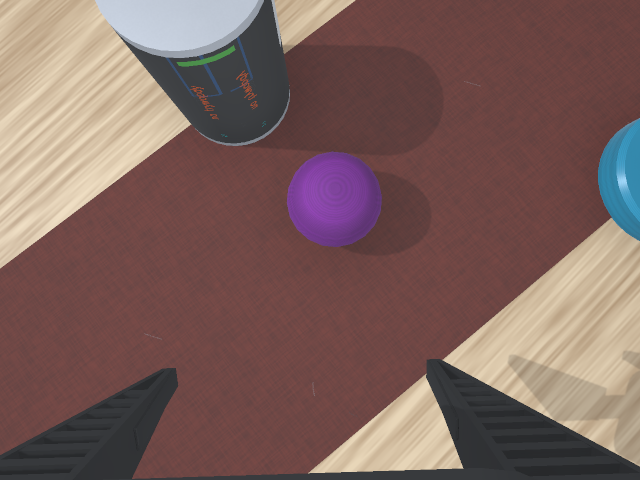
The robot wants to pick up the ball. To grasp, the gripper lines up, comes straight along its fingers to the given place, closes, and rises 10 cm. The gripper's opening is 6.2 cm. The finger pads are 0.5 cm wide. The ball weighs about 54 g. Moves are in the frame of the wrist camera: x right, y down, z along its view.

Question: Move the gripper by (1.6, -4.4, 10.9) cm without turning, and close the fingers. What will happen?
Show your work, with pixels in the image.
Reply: Open fingertips: (283, 220) and (402, 215)
Their height above the table: 5.6 cm
Way in: clear.
Between the pads: nothing. They close 0.4 cm short of it.
Answer: The fingers miss it, and close on air.

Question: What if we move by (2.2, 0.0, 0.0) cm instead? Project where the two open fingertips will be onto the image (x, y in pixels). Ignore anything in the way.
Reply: (264, 376) and (514, 368)

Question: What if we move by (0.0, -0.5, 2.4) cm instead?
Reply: (204, 335) and (405, 328)
